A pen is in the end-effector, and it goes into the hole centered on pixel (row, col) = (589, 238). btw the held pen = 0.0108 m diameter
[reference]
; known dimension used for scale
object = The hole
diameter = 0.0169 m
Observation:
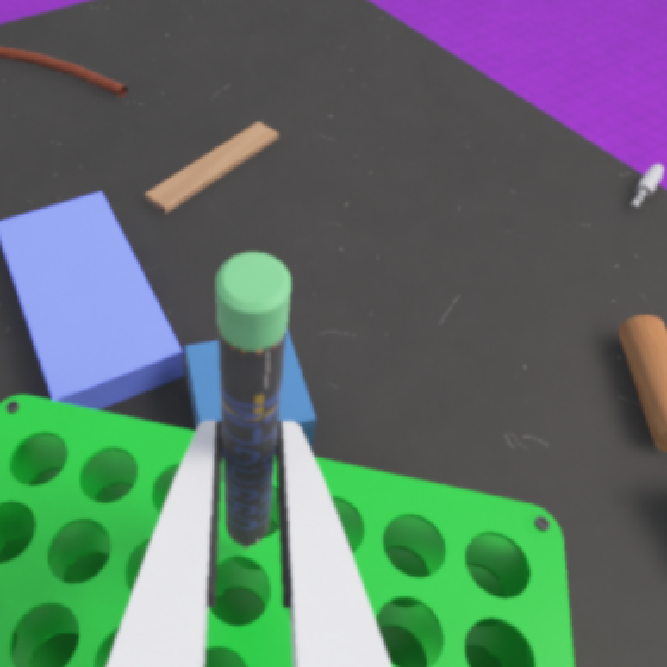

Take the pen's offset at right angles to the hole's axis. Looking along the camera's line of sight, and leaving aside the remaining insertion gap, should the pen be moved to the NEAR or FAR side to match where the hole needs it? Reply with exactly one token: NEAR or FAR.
NEAR

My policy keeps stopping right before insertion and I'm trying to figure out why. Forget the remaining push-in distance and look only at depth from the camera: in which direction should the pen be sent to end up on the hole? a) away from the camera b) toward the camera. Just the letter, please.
b

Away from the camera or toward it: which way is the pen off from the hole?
away

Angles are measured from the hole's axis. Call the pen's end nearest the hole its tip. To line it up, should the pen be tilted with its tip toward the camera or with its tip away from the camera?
Tilt it 4° with its tip toward the camera.

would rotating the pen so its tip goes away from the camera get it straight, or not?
no

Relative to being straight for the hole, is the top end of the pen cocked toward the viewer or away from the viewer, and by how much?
Toward the viewer, 4°

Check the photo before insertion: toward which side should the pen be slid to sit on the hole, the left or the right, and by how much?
The left, 2.1 mm
